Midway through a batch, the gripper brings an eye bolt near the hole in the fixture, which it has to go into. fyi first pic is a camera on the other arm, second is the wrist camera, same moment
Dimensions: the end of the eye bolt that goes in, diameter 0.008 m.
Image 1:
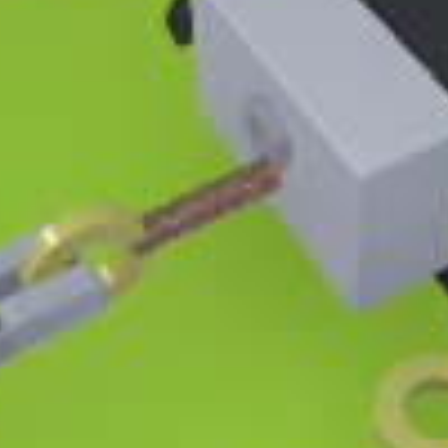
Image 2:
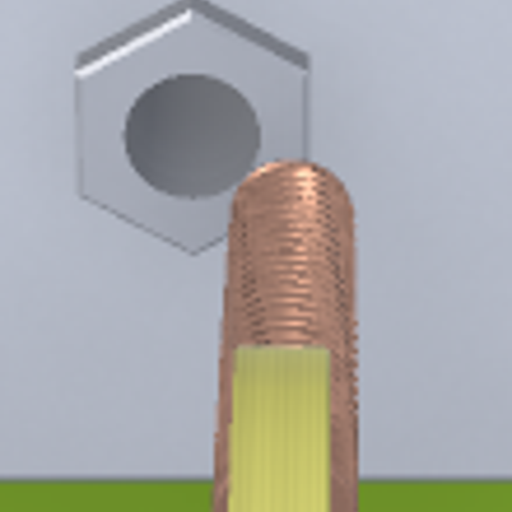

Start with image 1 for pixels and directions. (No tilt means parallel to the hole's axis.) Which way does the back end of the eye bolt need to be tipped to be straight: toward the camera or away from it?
The back end needs to be tipped toward the camera.

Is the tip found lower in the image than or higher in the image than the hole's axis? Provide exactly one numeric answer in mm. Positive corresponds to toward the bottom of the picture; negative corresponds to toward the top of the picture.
8.0

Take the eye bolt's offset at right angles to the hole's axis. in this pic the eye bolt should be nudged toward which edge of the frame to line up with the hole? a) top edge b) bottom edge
a

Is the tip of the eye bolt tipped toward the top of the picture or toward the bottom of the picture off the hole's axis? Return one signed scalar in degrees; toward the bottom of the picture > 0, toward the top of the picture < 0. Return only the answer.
-1

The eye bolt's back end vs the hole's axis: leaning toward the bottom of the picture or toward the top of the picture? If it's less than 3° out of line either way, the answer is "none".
none

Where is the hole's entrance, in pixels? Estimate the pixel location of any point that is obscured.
[259, 135]

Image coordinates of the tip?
[273, 172]

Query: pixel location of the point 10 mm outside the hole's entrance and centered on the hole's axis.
[216, 154]

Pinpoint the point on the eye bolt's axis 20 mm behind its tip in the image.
[186, 213]

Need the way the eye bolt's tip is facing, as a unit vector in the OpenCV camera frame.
[0.85, -0.43, 0.31]

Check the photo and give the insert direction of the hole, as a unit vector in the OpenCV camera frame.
[0.84, -0.41, 0.36]

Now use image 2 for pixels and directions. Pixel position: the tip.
[292, 212]

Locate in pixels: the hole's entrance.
[192, 137]

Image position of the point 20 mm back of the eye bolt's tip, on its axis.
[288, 381]

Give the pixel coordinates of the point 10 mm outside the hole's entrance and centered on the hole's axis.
[188, 206]

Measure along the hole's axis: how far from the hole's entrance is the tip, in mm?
0.3 mm

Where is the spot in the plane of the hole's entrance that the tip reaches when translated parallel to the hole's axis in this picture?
[292, 210]

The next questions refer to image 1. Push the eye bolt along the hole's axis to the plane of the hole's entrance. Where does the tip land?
[274, 171]

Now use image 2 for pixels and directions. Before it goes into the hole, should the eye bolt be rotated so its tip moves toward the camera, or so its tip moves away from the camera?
It should be rotated so its tip moves away from the camera.

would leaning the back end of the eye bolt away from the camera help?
no
